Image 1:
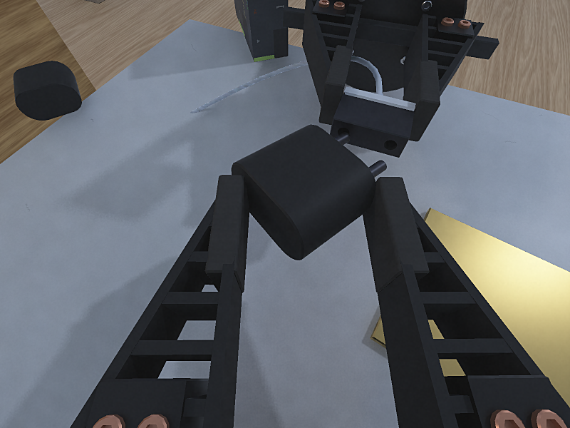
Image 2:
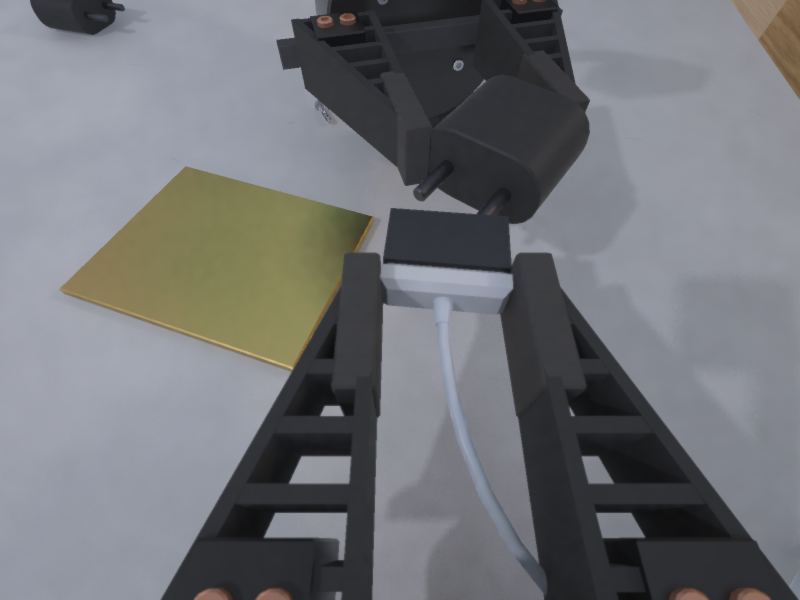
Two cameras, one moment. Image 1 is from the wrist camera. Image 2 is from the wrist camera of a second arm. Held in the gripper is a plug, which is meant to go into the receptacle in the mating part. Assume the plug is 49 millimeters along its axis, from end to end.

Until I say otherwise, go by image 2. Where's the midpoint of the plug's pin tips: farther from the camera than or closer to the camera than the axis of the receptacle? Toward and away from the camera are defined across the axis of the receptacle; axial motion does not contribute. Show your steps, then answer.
Image 2: tip at (446, 211), receptacle at (447, 225)
Image 1: tip at (364, 150), receptacle at (366, 138)
Let g be the gap along the axis, d the offset away from image 2's camera, and s the offset to the right in image 2
s ≈ -0.4 mm
In image 2 it looks 3.9 mm out along the axis: 0.73 g - 0.68 d = 3.9
In image 1 it looks 4.4 mm out along the axis: 0.65 g + 0.76 d - 0.09 s = 4.4
Solving: g = 6.0 mm, d = 0.7 mm
So: Farther
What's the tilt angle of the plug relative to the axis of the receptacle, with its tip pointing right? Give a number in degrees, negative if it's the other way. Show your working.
Tip at (446, 211)
30 mm back along its center line: (500, 152)
If it were straight, that would be at (449, 142)
The difference has a component of 51.1 px right
At about 3.26 px/mm, that's 51.1 / 3.26 = 15.7 mm
Its tail end leans asin(15.7 / 30) = 32° that way, so its tip points left
So: -32
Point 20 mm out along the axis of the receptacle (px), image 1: (356, 174)
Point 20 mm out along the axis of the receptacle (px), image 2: (449, 174)
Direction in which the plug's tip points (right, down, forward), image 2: [-0.60, 0.69, -0.40]
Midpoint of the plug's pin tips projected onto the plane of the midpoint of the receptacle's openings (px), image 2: (445, 227)
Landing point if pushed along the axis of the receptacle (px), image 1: (367, 140)
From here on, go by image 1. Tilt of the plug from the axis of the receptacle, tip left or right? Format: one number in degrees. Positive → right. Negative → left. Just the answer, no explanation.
31
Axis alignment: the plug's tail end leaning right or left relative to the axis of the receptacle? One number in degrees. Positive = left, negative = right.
31
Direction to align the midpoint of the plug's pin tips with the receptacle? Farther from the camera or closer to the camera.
Closer
